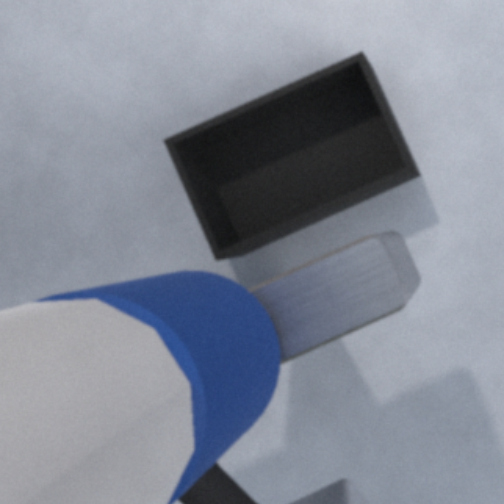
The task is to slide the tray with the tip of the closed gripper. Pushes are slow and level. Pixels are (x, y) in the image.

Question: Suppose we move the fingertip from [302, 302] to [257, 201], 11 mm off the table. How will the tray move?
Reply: It slides, and turns clockwise by about 20° (seen from above).
